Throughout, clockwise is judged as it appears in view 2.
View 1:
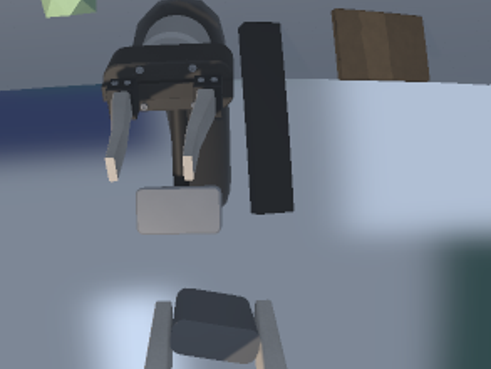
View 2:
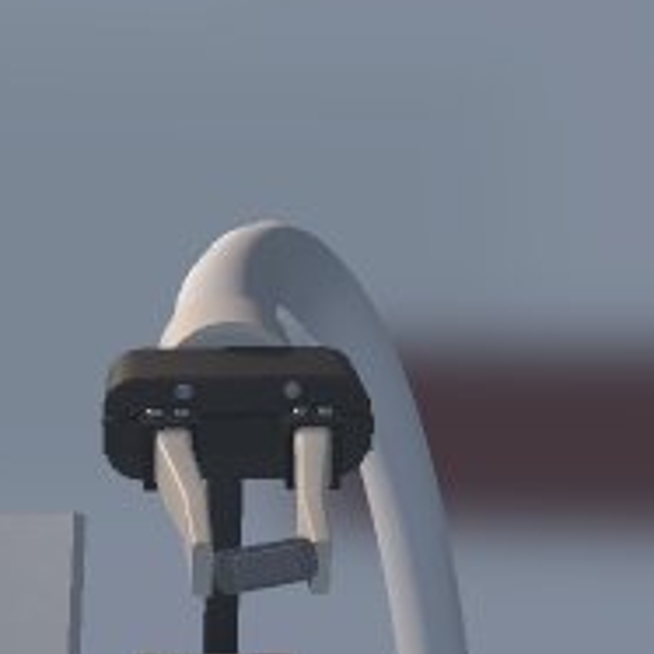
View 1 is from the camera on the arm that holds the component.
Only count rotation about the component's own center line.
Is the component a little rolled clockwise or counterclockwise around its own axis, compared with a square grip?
counterclockwise
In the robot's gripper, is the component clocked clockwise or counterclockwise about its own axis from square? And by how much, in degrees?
counterclockwise, 10 degrees
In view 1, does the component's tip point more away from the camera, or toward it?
away
